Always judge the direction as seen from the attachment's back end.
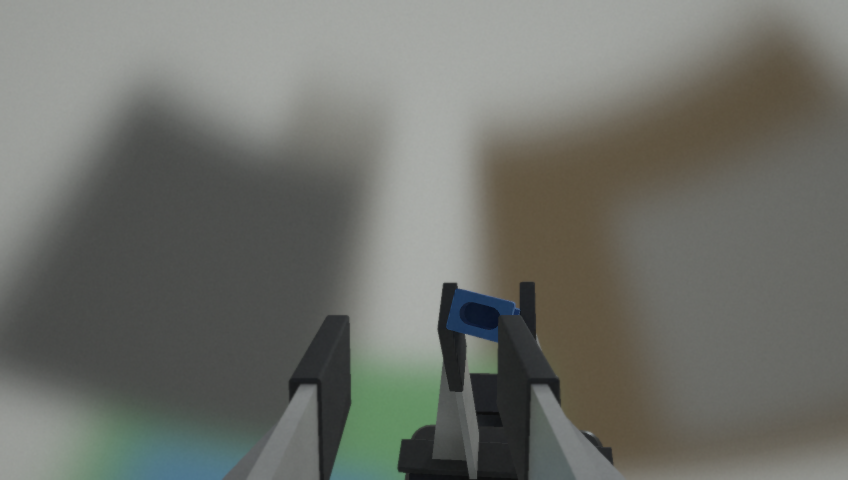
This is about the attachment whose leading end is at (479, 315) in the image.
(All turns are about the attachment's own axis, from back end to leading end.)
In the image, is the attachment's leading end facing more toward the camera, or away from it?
toward
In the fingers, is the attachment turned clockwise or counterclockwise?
counterclockwise
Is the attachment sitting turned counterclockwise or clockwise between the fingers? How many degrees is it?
14° counterclockwise
